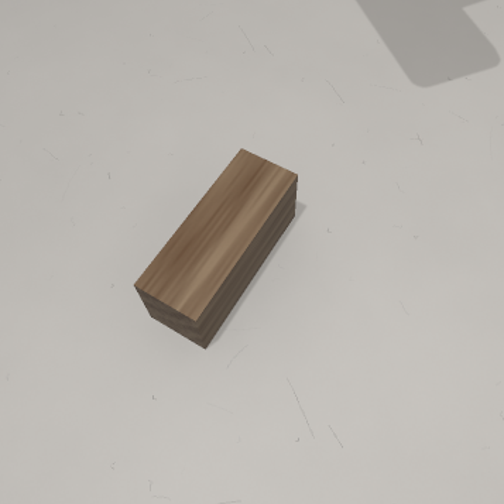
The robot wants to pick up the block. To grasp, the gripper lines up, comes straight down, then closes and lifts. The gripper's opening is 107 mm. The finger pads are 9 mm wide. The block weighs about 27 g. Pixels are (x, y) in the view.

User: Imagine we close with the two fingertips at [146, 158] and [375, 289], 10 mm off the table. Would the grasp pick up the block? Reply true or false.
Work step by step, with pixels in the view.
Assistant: Way in: clear.
The fingers overlap it by 18 mm from their tips.
Width at the pads: 24 mm
Once gripped, the pads press on it head-on.
Weight: about 27 g
Center of mass: [224, 246], 17 mm horizontally from the middle of where it's gripped
The pads can hold that.
Answer: true
